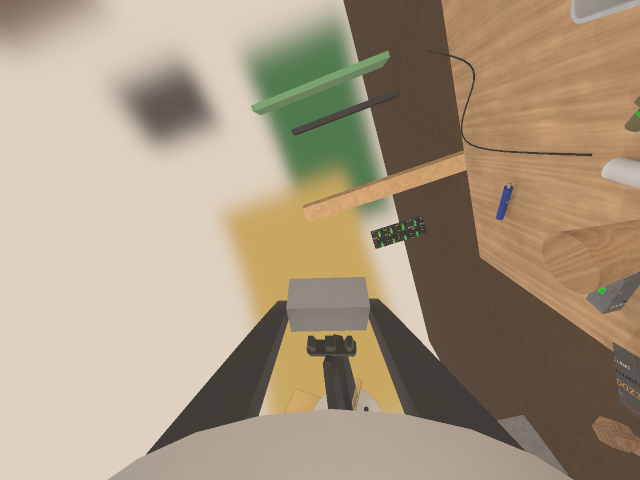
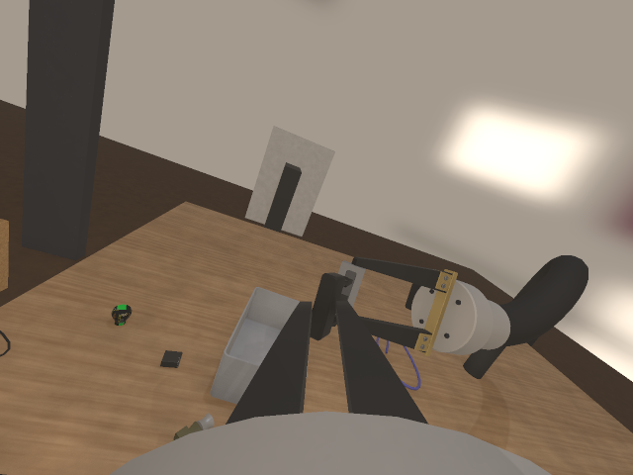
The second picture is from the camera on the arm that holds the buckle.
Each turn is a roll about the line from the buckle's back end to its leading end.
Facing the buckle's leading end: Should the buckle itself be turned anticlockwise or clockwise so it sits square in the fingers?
Clockwise
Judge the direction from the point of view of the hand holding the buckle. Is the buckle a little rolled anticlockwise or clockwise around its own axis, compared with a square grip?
Clockwise
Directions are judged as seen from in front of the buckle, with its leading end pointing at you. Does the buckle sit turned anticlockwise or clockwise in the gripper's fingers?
Anticlockwise
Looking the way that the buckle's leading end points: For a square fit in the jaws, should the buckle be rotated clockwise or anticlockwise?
Anticlockwise
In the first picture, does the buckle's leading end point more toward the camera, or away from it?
Toward
